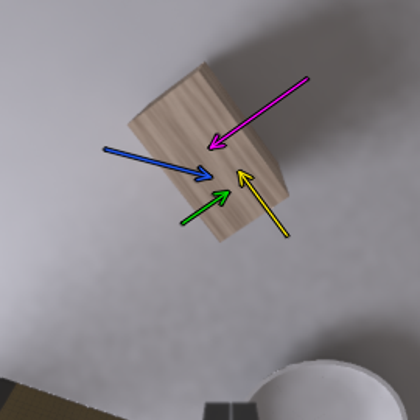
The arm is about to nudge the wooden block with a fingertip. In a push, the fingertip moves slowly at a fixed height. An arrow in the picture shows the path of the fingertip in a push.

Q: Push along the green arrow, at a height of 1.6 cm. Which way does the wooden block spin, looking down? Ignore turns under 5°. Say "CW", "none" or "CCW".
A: CCW
